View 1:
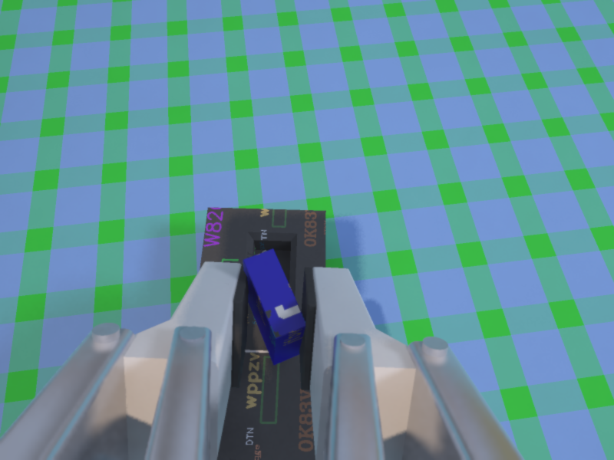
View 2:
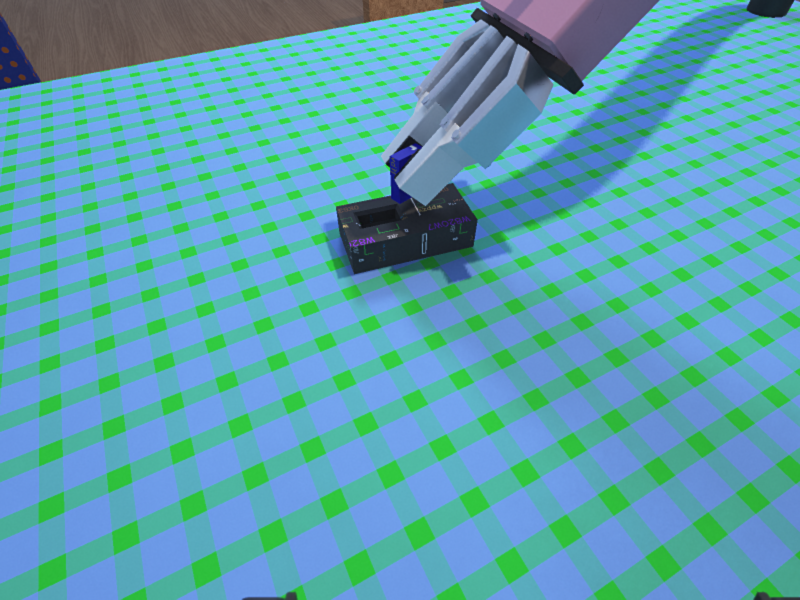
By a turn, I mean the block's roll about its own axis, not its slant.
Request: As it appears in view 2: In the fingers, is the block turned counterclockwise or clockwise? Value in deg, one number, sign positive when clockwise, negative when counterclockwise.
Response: -25
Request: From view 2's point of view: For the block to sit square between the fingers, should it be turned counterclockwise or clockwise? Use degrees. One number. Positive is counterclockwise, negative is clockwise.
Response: -25
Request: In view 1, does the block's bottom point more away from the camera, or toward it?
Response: away
